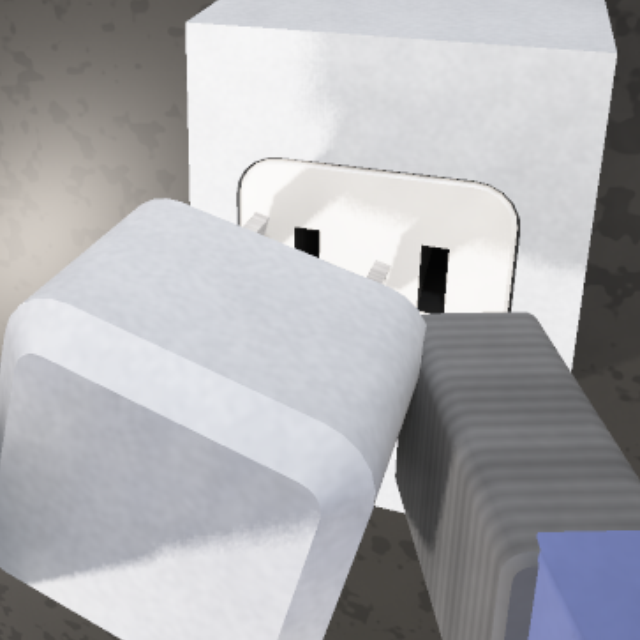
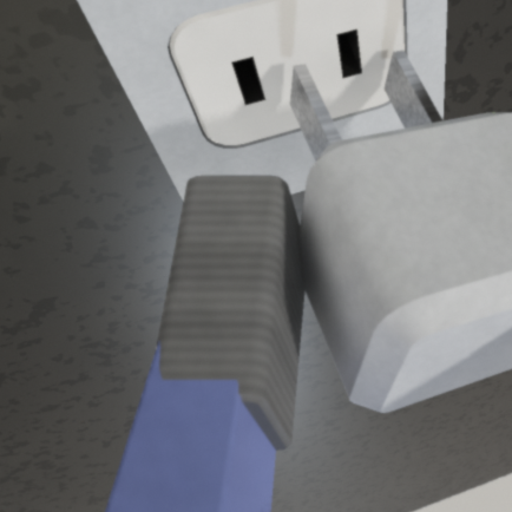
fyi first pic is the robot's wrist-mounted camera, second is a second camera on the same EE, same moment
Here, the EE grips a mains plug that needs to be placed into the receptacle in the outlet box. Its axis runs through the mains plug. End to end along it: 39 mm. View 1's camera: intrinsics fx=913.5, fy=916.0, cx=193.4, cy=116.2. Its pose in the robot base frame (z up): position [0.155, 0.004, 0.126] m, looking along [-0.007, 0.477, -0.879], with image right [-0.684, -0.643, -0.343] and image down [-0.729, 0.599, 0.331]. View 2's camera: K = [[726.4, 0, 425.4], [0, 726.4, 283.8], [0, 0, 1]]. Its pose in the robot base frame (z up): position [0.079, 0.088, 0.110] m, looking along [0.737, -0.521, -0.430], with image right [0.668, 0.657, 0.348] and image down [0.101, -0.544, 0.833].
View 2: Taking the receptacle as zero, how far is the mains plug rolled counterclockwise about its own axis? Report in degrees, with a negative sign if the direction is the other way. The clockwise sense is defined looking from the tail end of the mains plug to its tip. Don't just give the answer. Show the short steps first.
Across its tip, its midline runs from (290, 83) to (397, 67)
Matched to the receptacle, that would run from (290, 92) to (398, 57)
So it's rolled about 13° clockwise
Answer: -13
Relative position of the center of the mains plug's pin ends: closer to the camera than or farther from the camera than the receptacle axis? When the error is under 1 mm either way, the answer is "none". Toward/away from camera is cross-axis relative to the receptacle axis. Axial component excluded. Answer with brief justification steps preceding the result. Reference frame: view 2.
View 2: tip at (345, 74), receptacle at (300, 68)
View 1: tip at (314, 262), receptacle at (368, 270)
Let g be the gap along the axis, d the offset away from view 2's camera, and s the offset to the right in view 2
s ≈ 4.9 mm
In view 2 it looks 2.6 mm out along the axis: 0.72 g + 0.7 d - 0.03 s = 2.6
In view 1 it looks 1.2 mm out along the axis: 0.51 g - 0.79 d + 0.35 s = 1.2
Solving: g = 2.0 mm, d = 1.9 mm
Answer: Farther
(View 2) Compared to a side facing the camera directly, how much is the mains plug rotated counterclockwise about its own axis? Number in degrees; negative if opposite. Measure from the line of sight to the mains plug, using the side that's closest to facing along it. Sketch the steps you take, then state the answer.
Across its tip, its midline runs from (290, 83) to (397, 67)
Square to the camera, that would run from (294, 101) to (397, 48)
So it's rolled about 27° clockwise
Answer: -27
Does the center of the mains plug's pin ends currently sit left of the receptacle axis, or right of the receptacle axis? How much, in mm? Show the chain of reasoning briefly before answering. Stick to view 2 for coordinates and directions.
Tip at (345, 74), receptacle at (300, 68)
Gap along the axis ≈ 2.0 mm
Pushed straight in, it lands at (340, 63)
Its miss has a component of 39.4 px right
Scale that way ≈ 8.13 px/mm
Offset = 39.4 / 8.13 = 4.8 mm
Answer: Right, 4.8 mm
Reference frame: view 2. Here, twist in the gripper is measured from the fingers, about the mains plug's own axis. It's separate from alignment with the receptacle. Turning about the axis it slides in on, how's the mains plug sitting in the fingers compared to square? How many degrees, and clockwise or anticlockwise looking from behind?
14 degrees clockwise
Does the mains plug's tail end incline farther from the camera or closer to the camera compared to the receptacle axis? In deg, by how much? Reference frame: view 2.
Farther, 3°
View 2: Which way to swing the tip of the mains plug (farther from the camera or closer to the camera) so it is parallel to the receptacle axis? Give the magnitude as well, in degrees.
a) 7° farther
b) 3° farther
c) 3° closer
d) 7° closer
b
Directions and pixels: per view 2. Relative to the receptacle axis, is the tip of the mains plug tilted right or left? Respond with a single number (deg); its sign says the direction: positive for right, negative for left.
-3
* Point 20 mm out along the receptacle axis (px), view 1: (325, 388)
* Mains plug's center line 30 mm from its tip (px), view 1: (195, 442)
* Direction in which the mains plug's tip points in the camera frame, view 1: [0.40, -0.29, 0.87]
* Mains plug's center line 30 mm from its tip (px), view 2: (447, 275)
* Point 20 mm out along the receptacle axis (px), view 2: (349, 196)
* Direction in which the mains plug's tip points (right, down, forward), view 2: [-0.40, -0.83, 0.39]
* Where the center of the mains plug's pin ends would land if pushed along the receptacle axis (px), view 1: (319, 253)
